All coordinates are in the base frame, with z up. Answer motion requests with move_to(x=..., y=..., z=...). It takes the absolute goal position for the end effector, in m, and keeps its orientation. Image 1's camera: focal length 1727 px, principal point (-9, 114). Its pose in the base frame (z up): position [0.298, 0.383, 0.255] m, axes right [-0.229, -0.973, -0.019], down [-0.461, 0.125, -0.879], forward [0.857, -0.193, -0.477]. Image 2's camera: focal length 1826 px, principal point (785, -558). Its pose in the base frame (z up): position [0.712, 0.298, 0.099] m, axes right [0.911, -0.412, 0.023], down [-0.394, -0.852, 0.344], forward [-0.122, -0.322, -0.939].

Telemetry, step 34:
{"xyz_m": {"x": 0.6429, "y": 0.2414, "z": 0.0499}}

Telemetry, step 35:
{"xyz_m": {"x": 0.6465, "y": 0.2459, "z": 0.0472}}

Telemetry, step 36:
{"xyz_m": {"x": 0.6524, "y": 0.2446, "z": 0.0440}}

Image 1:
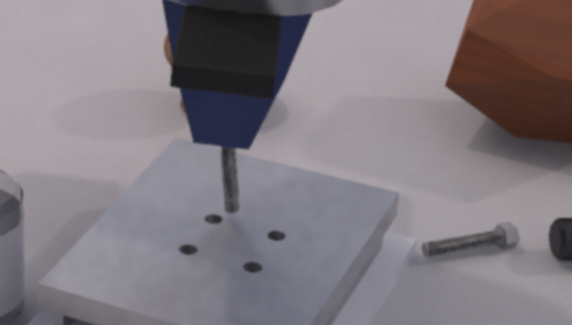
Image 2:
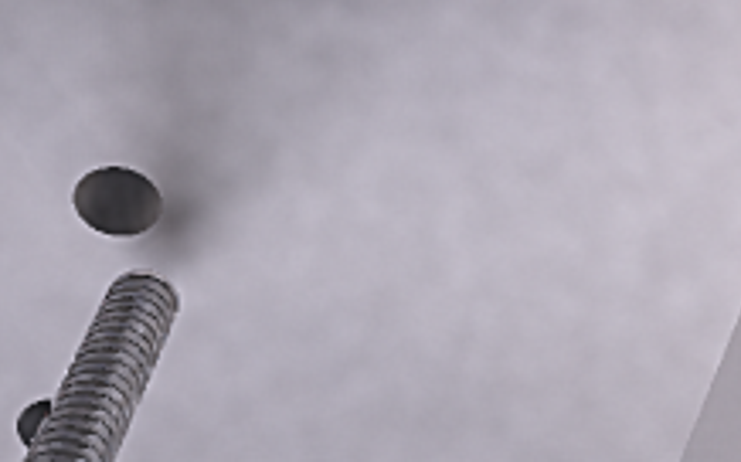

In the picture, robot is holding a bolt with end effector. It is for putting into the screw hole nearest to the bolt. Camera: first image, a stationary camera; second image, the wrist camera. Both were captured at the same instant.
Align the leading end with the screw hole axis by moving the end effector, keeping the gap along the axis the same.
move_to(x=0.6529, y=0.2494, z=0.0440)
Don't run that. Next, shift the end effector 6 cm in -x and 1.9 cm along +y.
move_to(x=0.5924, y=0.2636, z=0.0440)
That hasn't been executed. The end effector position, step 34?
{"x": 0.6429, "y": 0.2414, "z": 0.0499}
